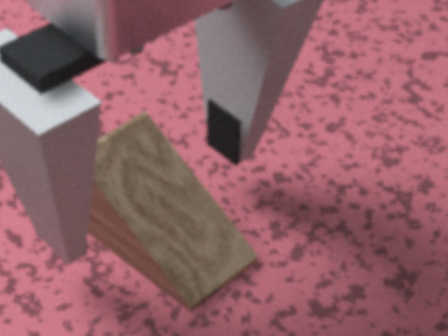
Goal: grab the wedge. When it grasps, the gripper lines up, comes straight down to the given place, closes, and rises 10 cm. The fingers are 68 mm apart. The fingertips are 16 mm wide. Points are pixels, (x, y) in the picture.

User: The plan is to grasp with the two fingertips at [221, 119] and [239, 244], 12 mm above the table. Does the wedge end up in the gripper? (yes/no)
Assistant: no
